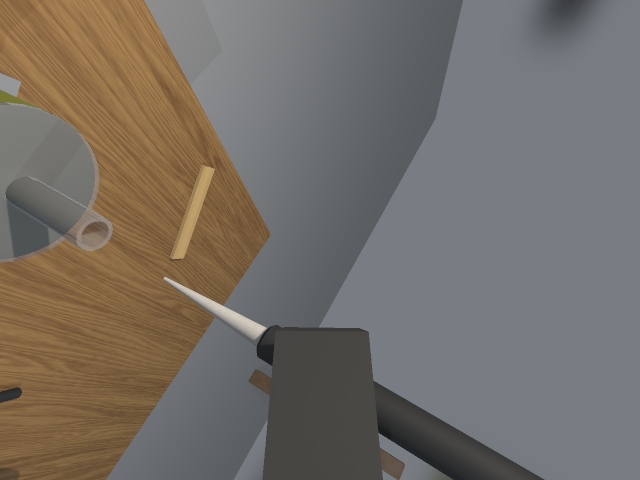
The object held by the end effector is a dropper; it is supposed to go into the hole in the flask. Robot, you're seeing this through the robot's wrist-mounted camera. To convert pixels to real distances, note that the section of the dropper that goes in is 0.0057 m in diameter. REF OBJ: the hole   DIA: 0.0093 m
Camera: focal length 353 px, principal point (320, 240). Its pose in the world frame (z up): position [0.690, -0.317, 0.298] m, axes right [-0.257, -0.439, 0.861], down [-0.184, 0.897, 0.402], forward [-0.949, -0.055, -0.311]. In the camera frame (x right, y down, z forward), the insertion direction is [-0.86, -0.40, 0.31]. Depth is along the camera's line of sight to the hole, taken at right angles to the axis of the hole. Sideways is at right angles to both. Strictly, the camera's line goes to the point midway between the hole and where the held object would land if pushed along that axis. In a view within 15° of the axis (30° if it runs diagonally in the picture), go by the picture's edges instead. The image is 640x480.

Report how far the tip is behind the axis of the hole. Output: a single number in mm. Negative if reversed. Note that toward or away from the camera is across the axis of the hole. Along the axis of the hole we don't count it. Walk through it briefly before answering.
Tip at (164, 278), hole at (95, 234)
Gap along the axis ≈ 32.6 mm
Pushed straight in, it lands at (93, 235)
Its miss has a component of 0.7 px toward the viewer
Scale that way ≈ 2.49 px/mm
Offset = 0.7 / 2.49 = 0.3 mm
Final answer: -0.3
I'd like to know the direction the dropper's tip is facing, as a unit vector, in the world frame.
[0.00, 0.00, -1.00]
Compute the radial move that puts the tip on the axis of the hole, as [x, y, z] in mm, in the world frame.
[-0.5, -0.7, 0.0]
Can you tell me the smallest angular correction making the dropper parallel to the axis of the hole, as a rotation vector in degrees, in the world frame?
[0, 0, 0]
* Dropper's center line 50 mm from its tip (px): (304, 363)
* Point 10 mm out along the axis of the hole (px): (115, 246)
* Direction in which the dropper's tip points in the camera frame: [-0.86, -0.40, 0.31]
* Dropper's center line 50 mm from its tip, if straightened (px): (304, 363)
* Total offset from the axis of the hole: 0.8 mm
